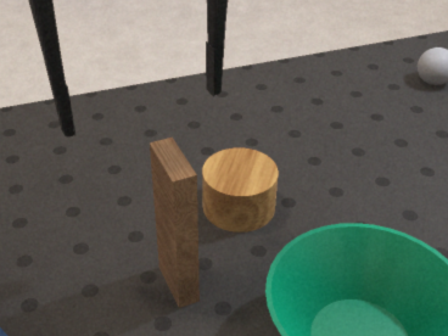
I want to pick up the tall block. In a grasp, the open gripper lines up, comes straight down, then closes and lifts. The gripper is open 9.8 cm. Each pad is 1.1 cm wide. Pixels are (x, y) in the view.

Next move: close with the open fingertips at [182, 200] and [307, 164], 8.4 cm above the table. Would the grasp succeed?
No.
